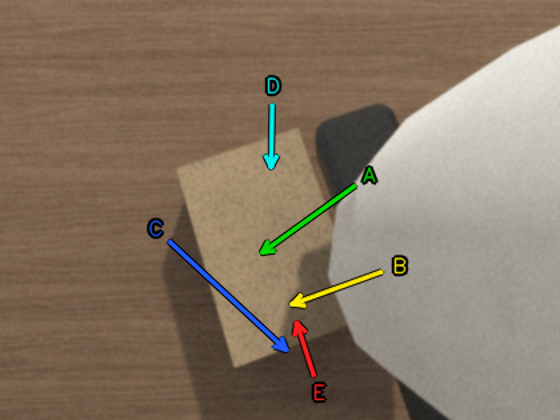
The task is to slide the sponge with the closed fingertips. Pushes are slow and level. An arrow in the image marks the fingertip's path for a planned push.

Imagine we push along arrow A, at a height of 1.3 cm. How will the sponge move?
It slides along with almost no turn.
